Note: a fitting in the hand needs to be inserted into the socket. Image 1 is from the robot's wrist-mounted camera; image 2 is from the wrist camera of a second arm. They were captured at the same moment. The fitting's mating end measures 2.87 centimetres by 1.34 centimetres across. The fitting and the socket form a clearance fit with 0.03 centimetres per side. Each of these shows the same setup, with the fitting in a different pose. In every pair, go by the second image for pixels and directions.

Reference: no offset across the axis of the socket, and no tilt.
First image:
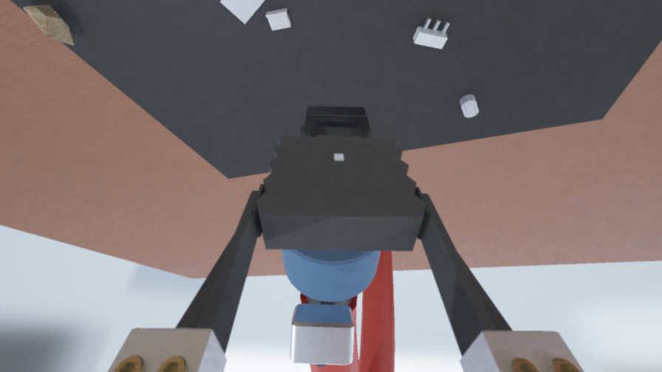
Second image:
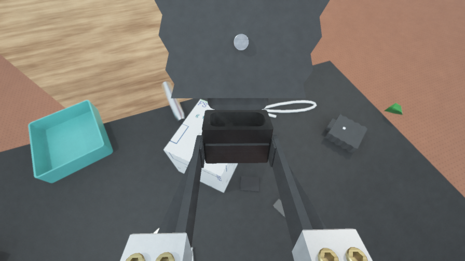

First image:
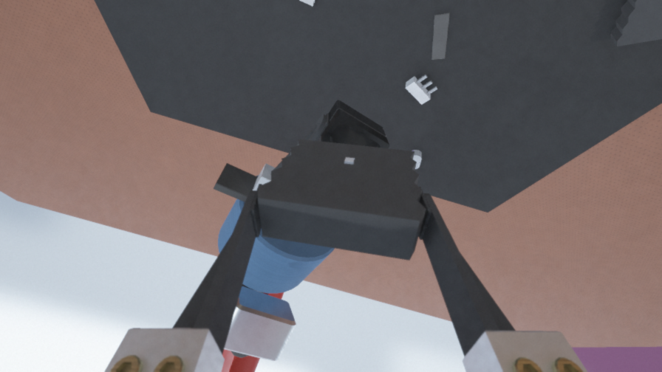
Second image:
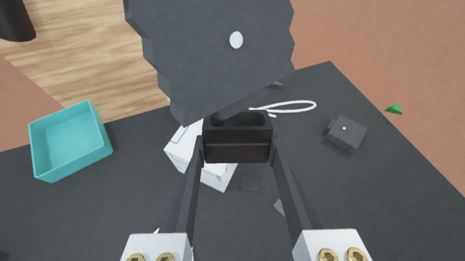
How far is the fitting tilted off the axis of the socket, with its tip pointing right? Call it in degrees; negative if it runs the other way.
14

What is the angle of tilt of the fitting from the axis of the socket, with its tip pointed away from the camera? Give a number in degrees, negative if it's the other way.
1

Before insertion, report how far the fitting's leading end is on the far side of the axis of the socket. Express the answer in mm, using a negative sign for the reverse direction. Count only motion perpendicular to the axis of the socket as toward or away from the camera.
-2

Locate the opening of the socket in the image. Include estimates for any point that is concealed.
[236, 118]

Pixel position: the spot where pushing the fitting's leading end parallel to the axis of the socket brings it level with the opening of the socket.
[237, 121]

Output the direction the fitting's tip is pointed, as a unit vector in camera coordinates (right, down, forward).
[0.22, 0.79, 0.58]

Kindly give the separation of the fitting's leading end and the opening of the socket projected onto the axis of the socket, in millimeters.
9 mm

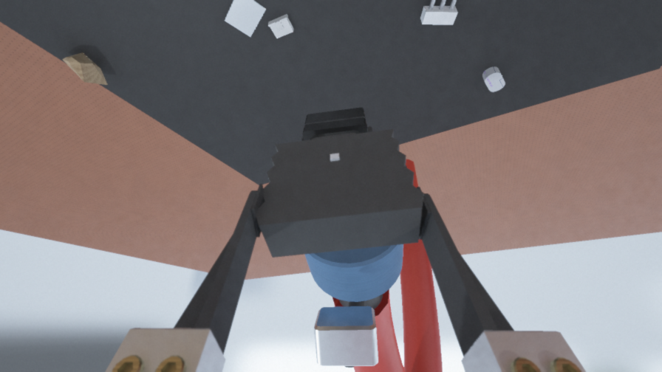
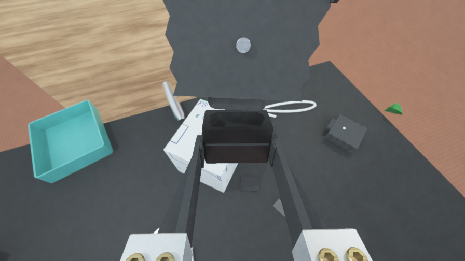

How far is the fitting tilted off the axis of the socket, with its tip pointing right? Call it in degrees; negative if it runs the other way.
-3

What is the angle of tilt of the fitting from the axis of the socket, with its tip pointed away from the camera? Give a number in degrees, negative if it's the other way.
-1

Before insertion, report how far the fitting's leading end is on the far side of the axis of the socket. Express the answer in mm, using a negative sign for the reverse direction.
3

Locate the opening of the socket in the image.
[236, 118]

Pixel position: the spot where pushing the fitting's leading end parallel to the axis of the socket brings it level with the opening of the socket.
[236, 116]

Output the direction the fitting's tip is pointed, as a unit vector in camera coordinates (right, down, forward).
[-0.06, 0.82, 0.57]

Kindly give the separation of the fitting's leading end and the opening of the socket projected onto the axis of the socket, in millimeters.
7 mm

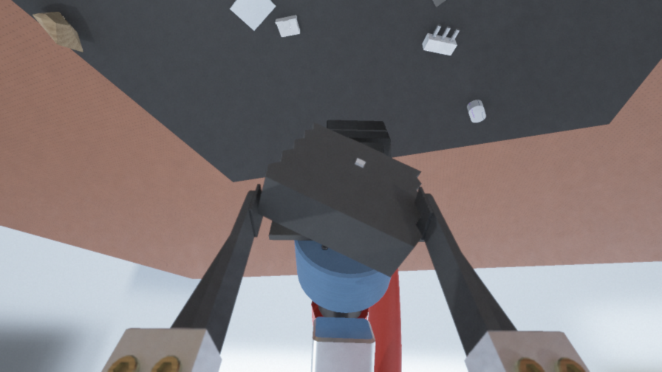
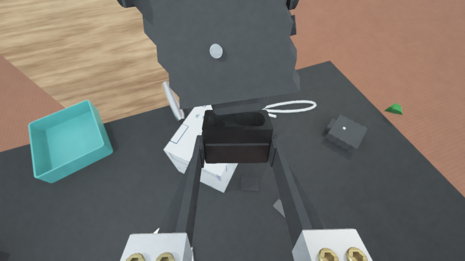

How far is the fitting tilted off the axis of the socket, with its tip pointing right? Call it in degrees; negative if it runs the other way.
17

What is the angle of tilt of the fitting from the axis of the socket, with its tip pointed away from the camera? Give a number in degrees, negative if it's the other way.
-4

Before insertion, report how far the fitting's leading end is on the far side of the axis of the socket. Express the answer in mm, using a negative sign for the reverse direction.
2

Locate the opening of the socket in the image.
[236, 118]

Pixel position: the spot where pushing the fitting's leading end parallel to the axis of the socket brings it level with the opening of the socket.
[240, 116]

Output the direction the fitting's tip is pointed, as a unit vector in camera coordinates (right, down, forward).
[0.27, 0.83, 0.49]

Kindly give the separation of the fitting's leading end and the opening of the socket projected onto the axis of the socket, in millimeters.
6 mm

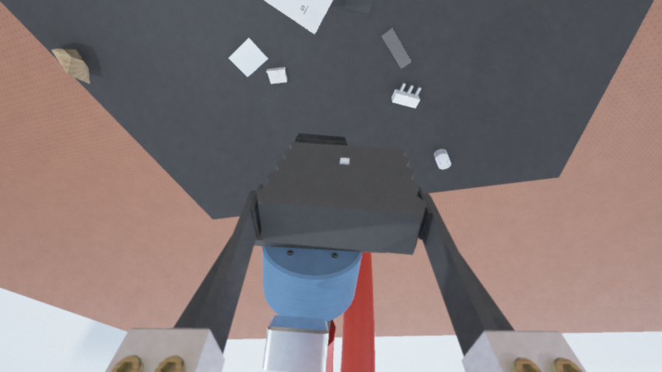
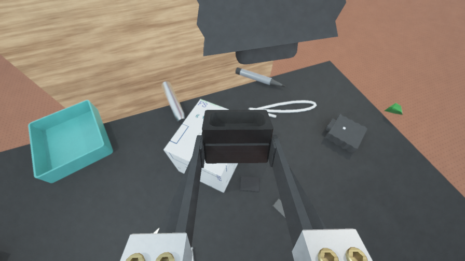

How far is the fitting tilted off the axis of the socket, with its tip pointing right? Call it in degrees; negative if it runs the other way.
6

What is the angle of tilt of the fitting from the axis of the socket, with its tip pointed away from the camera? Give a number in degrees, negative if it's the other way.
6

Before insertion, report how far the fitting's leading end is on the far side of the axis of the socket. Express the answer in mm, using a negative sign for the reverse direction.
14

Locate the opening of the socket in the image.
[236, 118]

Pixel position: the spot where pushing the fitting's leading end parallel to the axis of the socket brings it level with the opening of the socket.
[259, 107]

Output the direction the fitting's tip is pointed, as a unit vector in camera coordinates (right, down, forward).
[0.11, 0.75, 0.65]

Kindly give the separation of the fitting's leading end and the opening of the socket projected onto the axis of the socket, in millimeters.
28 mm

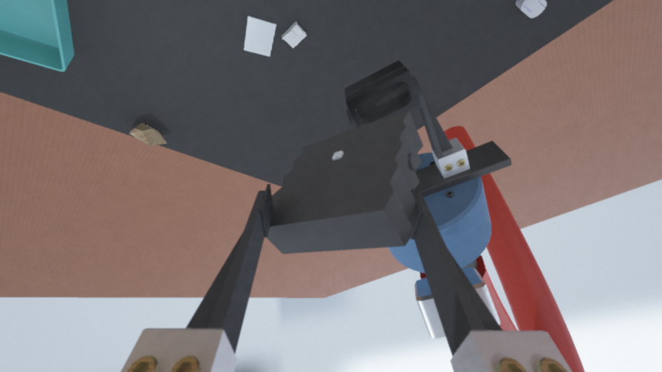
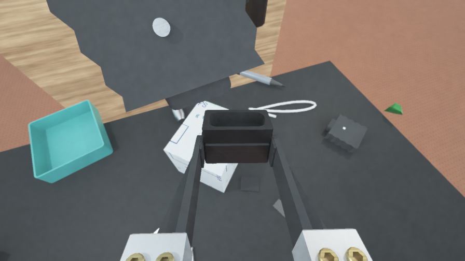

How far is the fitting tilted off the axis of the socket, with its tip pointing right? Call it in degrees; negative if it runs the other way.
19

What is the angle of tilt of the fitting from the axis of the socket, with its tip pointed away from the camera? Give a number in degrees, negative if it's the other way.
-2

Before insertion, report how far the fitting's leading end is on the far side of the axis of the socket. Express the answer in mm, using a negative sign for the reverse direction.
-5

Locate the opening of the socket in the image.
[236, 118]

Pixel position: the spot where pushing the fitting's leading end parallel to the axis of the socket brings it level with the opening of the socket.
[204, 124]

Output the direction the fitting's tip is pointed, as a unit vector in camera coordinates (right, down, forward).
[0.31, 0.77, 0.55]

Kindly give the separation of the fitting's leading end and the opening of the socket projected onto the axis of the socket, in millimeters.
15 mm
